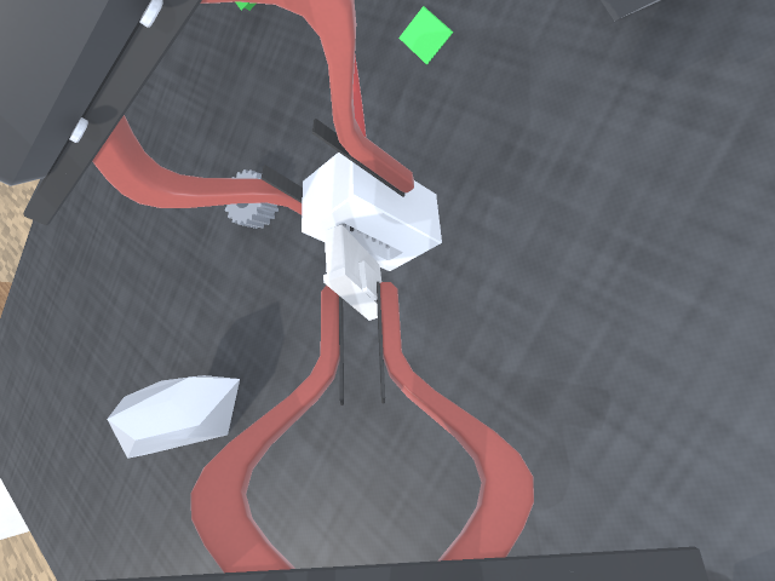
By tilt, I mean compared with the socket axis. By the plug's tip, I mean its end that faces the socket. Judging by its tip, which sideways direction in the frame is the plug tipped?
Left

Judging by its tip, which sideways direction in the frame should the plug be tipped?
Right

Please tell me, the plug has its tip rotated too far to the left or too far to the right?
Too far to the left.

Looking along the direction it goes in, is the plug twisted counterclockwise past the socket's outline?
No.

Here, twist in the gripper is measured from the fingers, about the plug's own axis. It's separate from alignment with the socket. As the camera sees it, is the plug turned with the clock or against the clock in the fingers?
against

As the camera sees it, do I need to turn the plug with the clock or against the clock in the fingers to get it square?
with

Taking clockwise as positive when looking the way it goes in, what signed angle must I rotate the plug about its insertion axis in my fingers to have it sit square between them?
27°

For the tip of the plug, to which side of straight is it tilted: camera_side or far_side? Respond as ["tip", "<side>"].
["tip", "far_side"]

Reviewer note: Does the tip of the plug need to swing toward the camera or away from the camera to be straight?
The tip needs to swing 4° toward the camera.

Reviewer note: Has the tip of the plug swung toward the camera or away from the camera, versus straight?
The tip has swung 4° away from the camera.

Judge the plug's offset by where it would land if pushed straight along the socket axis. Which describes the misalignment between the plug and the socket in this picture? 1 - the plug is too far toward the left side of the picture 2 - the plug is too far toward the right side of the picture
1

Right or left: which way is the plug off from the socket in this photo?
It's off to the left.

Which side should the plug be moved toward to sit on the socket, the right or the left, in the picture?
right
